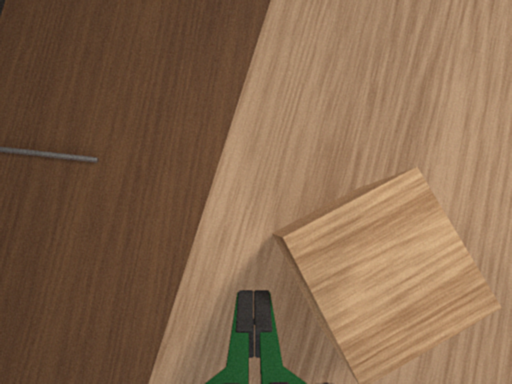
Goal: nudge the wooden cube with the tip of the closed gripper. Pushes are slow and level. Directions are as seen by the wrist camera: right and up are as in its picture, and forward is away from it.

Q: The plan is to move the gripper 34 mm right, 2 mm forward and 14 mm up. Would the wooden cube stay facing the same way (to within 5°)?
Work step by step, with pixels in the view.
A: The push goes from [253, 302] to [322, 272].
In the view, it goes mostly right.
The center of mass is at [359, 261].
The push's line passes through the center of mass.
Pushing right, through the center of mass, slides it with almost no turn.
Answer: Yes.

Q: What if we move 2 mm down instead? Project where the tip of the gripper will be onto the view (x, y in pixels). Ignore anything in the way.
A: [253, 306]

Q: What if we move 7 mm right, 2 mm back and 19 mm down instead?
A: [268, 343]

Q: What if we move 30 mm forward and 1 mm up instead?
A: [254, 280]

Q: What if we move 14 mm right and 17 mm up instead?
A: [283, 266]
